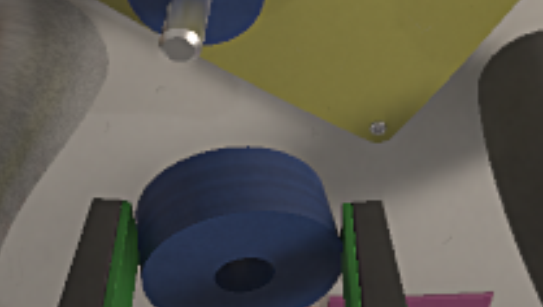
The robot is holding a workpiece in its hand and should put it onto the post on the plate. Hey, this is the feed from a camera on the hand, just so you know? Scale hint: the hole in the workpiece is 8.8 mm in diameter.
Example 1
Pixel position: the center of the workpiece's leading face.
x=231, y=210

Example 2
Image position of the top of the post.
x=179, y=49

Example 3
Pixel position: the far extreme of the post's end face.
x=177, y=61

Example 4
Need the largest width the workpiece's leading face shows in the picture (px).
190

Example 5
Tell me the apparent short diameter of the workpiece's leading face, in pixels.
119

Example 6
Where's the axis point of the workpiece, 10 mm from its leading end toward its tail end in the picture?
x=241, y=259

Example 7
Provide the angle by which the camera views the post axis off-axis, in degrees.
38

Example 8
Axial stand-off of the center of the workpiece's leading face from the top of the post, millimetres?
34.3 mm

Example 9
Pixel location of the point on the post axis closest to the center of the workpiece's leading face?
x=149, y=179

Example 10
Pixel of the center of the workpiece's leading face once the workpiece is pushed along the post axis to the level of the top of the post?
x=246, y=78

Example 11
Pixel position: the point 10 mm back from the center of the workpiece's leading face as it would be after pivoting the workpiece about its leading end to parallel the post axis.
x=226, y=258

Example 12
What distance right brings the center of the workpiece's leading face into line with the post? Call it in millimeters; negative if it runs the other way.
-13.2

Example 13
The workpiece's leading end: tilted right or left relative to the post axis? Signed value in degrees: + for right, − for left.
-13

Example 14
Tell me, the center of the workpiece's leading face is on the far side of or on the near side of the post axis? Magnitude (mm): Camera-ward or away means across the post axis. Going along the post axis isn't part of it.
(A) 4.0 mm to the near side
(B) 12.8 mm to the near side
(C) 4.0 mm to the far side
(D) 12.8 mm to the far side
C

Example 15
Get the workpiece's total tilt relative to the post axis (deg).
13
